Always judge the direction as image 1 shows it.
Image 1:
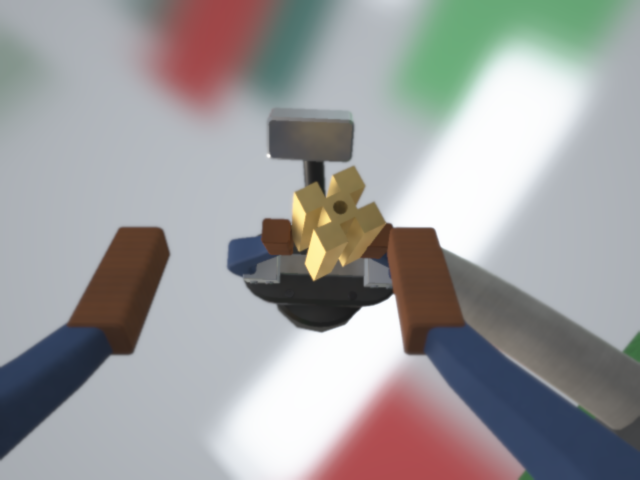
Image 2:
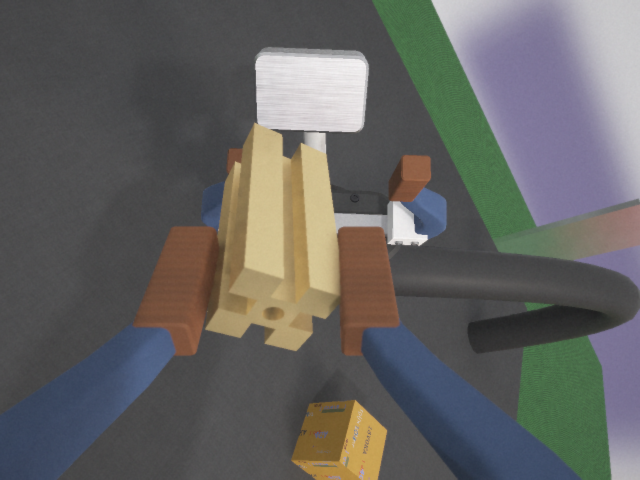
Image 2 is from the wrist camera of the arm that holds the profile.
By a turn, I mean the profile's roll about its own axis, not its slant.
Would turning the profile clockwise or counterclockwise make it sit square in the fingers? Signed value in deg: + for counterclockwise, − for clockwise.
-29
